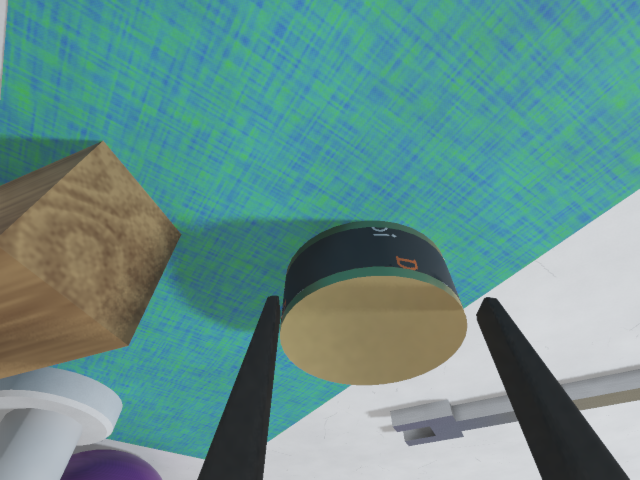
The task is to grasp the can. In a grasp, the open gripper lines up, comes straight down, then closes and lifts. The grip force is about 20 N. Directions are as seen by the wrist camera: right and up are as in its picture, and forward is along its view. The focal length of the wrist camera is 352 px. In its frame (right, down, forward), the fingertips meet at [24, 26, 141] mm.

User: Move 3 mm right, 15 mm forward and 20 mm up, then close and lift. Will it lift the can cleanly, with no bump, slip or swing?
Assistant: No.

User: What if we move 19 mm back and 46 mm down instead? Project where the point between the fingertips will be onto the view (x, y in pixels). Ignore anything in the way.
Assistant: [389, 450]

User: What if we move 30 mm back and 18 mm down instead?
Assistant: [396, 381]
